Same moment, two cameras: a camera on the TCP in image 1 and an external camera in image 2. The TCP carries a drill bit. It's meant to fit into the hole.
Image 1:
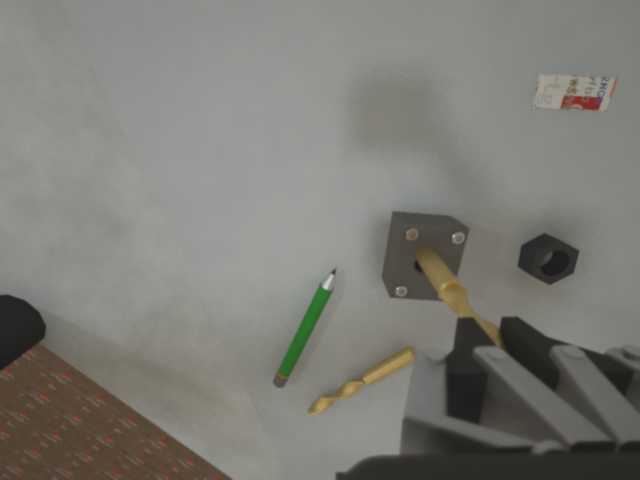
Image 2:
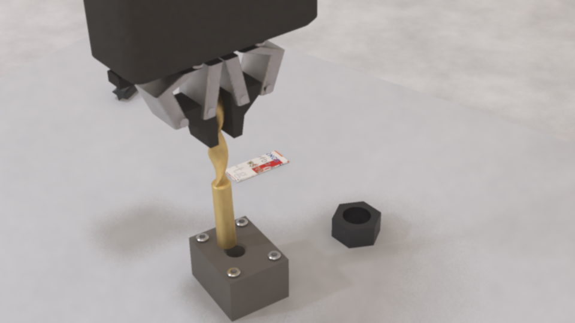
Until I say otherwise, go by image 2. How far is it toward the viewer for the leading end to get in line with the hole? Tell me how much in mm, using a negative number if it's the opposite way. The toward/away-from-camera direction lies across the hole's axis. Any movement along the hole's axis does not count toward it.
4.8
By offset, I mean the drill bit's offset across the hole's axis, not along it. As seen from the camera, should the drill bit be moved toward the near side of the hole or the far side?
near
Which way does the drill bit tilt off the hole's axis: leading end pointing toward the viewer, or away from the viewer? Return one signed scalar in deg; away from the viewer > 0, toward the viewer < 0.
1
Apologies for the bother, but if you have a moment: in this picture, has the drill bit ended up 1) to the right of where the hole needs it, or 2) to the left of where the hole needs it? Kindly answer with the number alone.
2
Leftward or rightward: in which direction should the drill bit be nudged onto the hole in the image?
Rightward
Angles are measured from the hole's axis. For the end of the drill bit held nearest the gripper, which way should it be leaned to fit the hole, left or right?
right
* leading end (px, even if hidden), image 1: [424, 254]
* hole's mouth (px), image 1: [424, 265]
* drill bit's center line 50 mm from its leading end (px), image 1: [459, 302]
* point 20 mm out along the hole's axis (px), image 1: [437, 281]
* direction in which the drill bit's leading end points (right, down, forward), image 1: [0.05, -0.35, 0.94]
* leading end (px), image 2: [227, 244]
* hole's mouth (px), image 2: [235, 249]
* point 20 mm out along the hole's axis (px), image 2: [234, 220]
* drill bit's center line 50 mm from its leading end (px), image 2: [219, 168]
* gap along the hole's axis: 0.3 mm
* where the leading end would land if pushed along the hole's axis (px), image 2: [227, 244]
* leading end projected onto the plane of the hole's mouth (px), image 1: [424, 254]
